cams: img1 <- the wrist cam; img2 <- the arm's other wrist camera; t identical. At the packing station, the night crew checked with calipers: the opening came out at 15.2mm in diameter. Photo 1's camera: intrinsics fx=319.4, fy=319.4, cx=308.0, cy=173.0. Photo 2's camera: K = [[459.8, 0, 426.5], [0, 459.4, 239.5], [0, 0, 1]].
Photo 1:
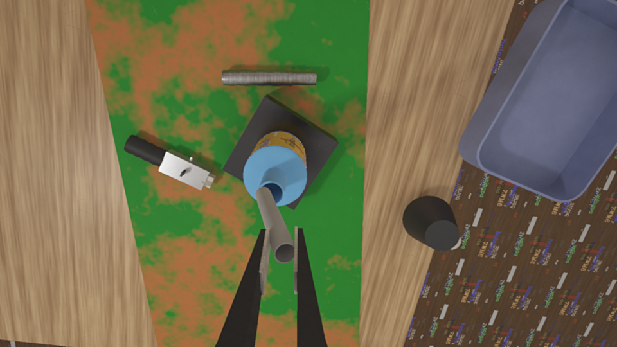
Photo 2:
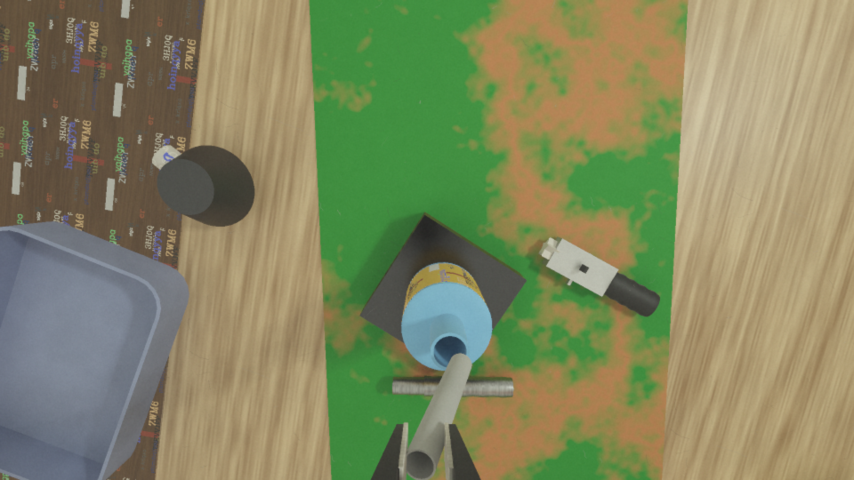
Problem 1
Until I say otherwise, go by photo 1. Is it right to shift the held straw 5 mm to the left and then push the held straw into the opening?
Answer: No. That move goes the wrong way. Swing the held straw's rear end 13° to the left and 5° further from the camera, pivoting on its tip. Shift the held straw 5 mm to the right. Then slide it straight in.
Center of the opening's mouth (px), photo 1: (271, 193)
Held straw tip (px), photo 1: (263, 194)
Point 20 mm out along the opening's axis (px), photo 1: (268, 206)
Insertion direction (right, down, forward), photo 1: [-0.03, -0.30, 0.95]
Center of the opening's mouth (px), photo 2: (450, 351)
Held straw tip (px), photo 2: (460, 364)
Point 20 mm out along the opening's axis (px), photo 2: (452, 369)
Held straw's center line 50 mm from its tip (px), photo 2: (436, 423)
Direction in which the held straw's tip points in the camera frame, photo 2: [0.23, -0.14, 0.96]
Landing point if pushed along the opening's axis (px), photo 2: (459, 357)
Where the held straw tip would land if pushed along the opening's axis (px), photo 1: (264, 190)
